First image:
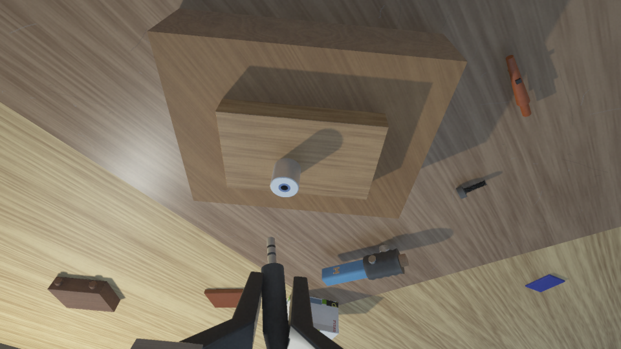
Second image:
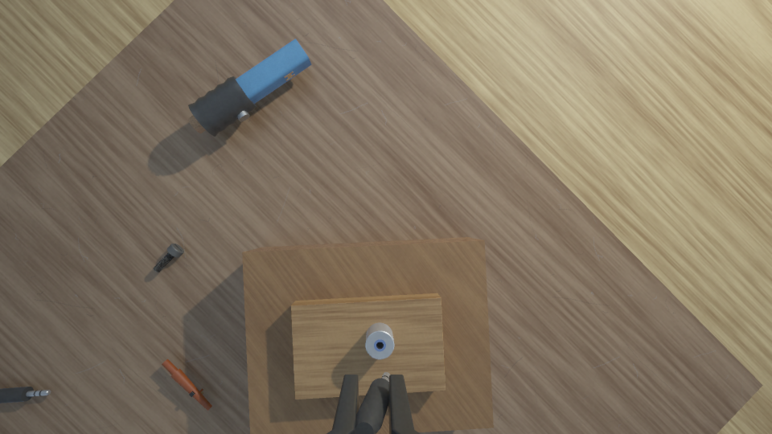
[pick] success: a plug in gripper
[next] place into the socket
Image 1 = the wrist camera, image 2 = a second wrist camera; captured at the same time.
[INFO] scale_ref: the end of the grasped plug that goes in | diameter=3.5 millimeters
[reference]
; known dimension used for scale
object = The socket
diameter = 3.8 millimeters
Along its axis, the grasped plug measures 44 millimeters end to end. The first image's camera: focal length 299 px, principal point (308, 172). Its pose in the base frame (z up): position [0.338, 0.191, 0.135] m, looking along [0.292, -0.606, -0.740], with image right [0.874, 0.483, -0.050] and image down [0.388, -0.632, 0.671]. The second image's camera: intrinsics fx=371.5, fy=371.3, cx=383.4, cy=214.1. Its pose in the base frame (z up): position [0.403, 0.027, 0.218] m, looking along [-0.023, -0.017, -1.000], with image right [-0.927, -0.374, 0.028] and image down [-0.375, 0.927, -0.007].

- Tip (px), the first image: (270, 238)
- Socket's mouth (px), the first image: (284, 187)
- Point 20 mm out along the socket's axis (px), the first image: (279, 218)
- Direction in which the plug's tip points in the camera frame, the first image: [-0.14, -0.70, 0.70]
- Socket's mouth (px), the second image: (379, 345)
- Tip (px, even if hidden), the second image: (386, 375)
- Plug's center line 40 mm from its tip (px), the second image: (367, 424)
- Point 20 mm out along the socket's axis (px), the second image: (380, 360)
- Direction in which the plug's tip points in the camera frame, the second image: [0.16, 0.04, 0.99]
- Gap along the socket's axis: 3.3 cm
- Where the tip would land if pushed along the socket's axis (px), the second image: (384, 348)
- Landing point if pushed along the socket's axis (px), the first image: (280, 184)

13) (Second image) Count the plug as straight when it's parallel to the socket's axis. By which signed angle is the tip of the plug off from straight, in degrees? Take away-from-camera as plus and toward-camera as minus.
+3°

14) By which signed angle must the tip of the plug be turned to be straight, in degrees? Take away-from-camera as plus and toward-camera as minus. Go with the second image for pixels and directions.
-3°

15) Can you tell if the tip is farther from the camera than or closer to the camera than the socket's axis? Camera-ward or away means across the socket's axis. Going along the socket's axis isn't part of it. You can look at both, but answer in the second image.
Farther

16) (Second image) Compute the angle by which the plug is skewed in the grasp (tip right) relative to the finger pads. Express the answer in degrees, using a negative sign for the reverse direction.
+11

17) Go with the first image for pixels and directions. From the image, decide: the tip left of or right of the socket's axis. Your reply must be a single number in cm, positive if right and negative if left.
-0.2
